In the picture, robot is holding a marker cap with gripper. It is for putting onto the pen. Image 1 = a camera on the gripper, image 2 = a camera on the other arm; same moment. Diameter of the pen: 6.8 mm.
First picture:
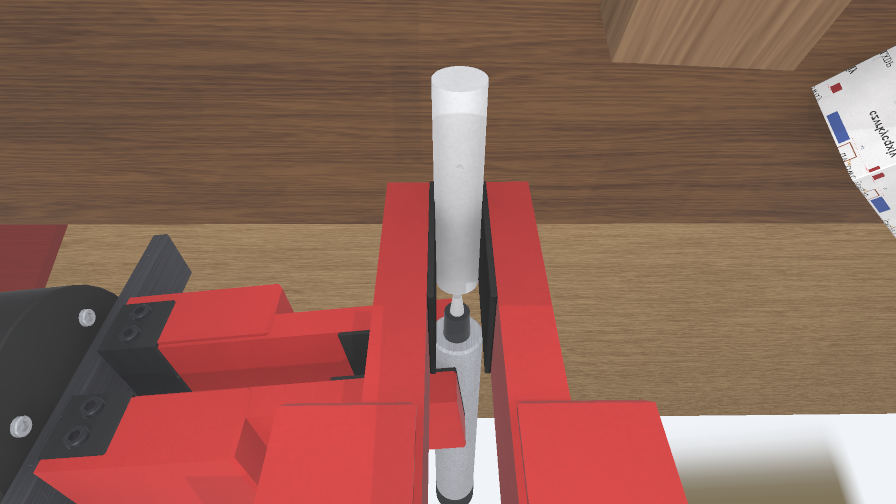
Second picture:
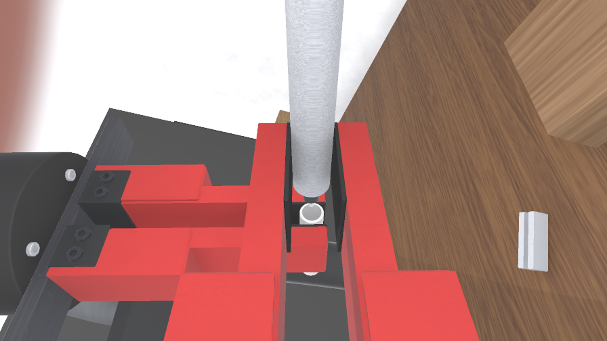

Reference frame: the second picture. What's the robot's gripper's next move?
It's lined up and straight, so guide it straight on.
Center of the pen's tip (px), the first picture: [457, 295]
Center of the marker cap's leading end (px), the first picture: [457, 280]
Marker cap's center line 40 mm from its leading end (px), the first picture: [459, 122]
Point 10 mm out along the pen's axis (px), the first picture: [457, 265]
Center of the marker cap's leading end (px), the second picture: [311, 212]
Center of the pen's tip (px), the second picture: [310, 204]
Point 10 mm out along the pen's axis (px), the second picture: [310, 219]
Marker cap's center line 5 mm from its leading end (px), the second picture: [311, 219]
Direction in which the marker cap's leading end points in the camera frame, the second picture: [-0.01, -0.64, -0.77]
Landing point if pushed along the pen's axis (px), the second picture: [311, 205]
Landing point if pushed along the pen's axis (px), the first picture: [457, 294]
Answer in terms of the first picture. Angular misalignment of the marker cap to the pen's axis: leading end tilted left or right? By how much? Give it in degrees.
0°
